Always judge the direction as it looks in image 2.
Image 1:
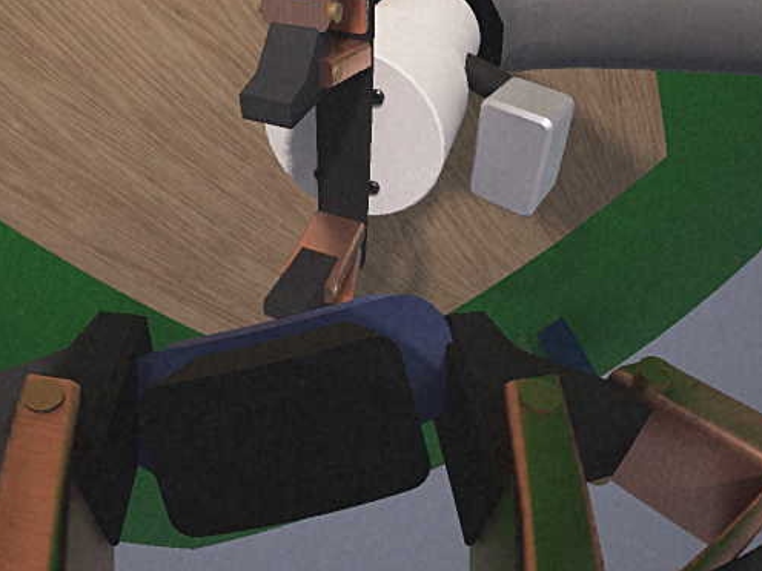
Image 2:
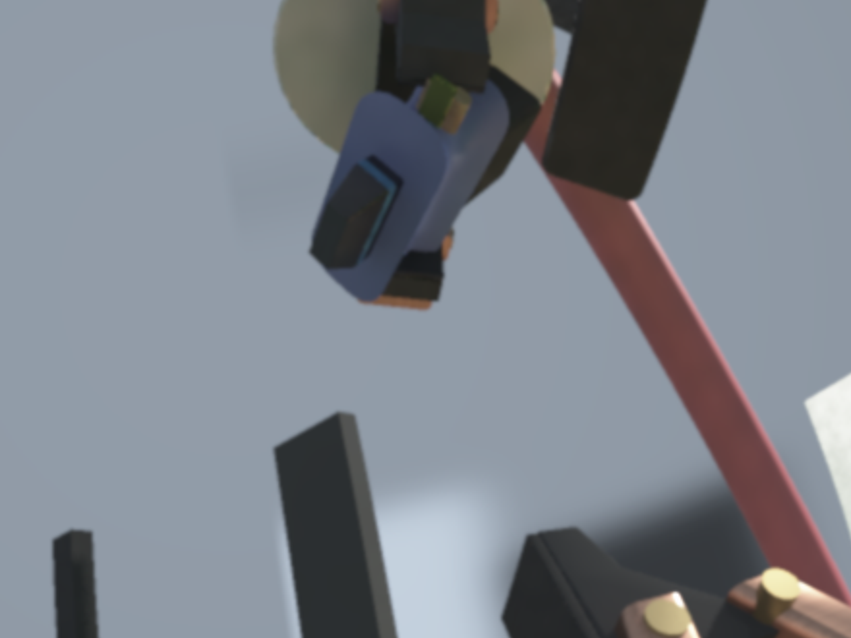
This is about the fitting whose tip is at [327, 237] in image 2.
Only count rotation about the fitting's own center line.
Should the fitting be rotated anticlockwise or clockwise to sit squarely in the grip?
anticlockwise

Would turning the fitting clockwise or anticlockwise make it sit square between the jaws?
anticlockwise
